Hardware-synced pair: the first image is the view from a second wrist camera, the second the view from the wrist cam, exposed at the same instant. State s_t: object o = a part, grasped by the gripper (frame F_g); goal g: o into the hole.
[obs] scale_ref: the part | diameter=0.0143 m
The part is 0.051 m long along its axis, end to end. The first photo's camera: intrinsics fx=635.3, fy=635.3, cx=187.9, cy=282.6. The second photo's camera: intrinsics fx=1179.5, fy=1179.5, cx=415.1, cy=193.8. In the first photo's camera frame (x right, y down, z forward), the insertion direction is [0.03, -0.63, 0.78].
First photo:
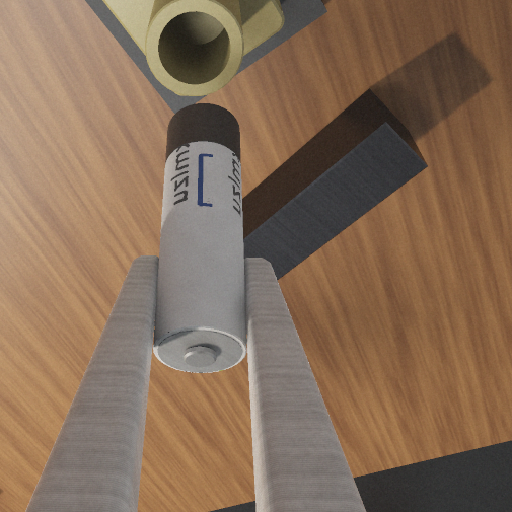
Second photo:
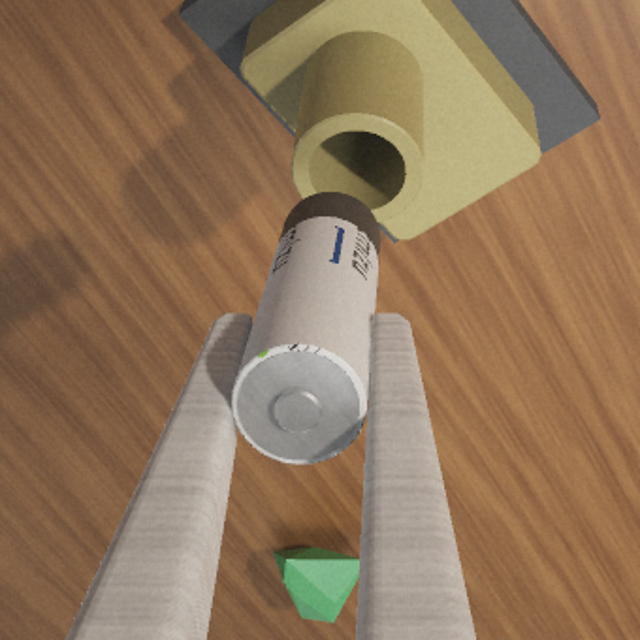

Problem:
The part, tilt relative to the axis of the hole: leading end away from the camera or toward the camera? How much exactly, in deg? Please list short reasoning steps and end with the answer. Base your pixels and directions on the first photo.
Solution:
If it were straight, the part would be seen about 25° from end-on
It's seen about 41° from end-on
Its back end leans 41 - 25 = 16° away from the camera, so its leading end points toward the camera
=> Toward, 16°
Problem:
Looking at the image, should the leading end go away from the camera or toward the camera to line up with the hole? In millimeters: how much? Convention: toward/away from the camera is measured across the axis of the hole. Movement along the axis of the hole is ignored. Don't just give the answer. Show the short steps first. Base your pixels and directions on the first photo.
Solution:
The first photo: leading end at (203, 131), hole at (194, 49)
The second photo: leading end at (331, 237), hole at (357, 172)
Let g be the gap along the axis, d the offset away from the first photo's camera, and s the offset to the right in the first photo
s ≈ 2.6 mm
In the first photo it looks 15.0 mm out along the axis: 0.32 g + 0.95 d - 0.03 s = 15.0
In the second photo it looks 9.7 mm out along the axis: 0.55 g - 0.83 d + 0.05 s = 9.7
Solving: g = 27.4 mm, d = 6.6 mm
=> Toward, 6.6 mm
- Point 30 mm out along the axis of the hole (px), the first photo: (191, 103)
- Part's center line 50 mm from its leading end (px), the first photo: (199, 352)
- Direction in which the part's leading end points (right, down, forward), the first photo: [0.03, -0.81, 0.58]
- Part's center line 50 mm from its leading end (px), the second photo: (298, 407)
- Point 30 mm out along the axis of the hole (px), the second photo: (349, 284)
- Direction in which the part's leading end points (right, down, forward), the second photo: [0.00, -0.32, 0.95]
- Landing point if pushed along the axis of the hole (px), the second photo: (341, 137)
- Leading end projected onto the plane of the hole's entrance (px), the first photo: (204, 78)
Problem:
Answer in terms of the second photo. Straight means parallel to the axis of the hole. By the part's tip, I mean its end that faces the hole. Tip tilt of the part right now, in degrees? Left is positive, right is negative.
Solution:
-2°
